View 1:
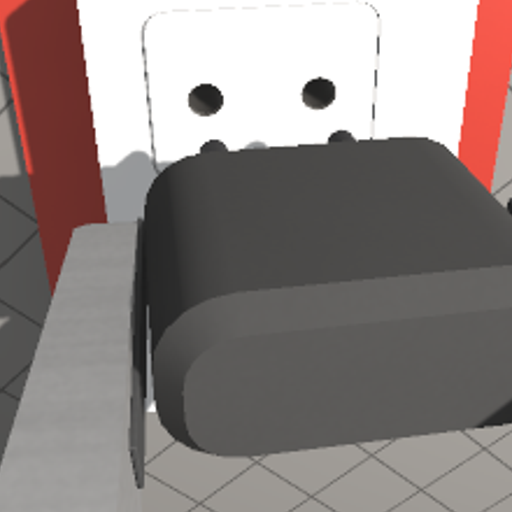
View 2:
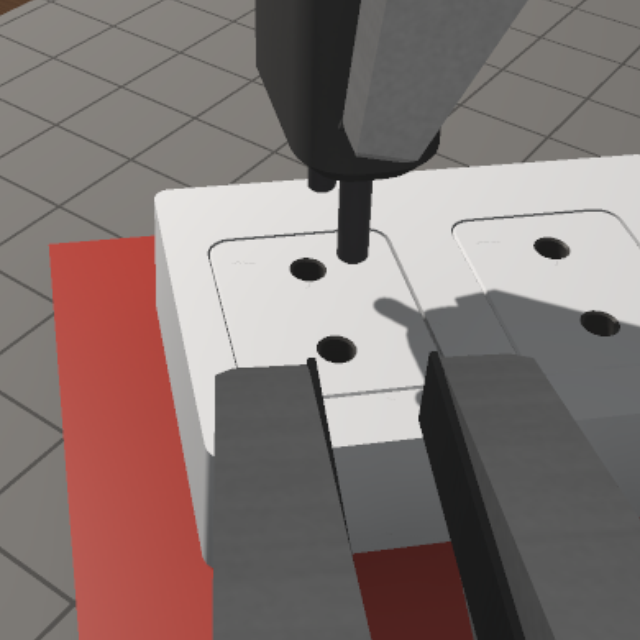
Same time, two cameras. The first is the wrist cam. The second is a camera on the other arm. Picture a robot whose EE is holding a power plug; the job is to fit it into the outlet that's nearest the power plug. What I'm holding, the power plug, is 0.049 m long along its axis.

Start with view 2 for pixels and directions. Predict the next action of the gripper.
Swing the power plug's back end 3° right and 3° toward the camera, pivoting on its tip. Move the power plug 0.7 mm left and 0.7 mm toward the camera. Then push it straight in.
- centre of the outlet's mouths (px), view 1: (262, 97)
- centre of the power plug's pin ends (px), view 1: (277, 146)
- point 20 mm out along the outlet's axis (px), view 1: (277, 153)
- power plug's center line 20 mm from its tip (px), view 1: (307, 214)
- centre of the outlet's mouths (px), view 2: (321, 307)
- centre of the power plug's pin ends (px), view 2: (336, 220)
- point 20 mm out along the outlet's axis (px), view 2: (333, 202)
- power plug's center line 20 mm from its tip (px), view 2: (341, 96)
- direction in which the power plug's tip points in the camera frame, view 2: [0.03, 0.80, 0.60]
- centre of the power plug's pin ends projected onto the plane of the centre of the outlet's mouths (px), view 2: (326, 305)
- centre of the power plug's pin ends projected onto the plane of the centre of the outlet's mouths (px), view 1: (265, 101)
